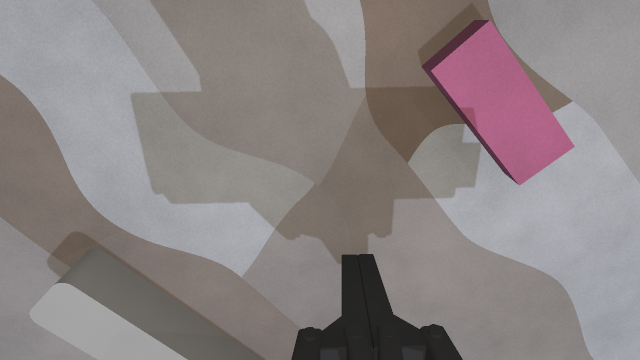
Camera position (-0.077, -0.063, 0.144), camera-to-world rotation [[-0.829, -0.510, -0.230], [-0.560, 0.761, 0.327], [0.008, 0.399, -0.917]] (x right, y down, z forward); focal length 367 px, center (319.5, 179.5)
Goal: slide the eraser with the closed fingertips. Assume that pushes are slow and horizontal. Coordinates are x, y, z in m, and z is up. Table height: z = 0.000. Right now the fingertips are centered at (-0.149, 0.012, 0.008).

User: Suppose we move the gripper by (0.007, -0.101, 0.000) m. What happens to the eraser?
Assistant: It slides, and turns clockwise by about 40° (seen from above).

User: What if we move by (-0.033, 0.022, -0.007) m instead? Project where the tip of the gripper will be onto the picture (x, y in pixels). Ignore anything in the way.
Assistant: (383, 318)

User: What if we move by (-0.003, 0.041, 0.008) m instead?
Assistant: (312, 340)

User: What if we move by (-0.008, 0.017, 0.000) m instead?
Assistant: (350, 299)

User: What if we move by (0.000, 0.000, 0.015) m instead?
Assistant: (360, 290)

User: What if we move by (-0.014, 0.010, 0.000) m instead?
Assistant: (368, 296)
